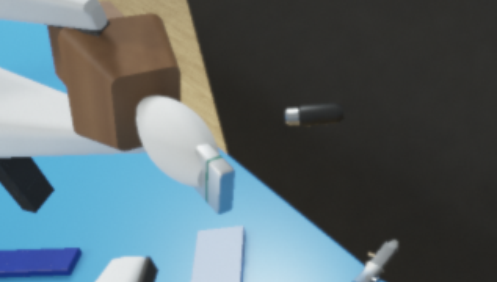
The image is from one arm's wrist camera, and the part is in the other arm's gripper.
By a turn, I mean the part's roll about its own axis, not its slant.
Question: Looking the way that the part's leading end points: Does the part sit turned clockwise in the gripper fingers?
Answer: No

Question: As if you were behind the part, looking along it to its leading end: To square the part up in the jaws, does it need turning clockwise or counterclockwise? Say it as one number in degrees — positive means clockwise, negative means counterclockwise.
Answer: 15.9
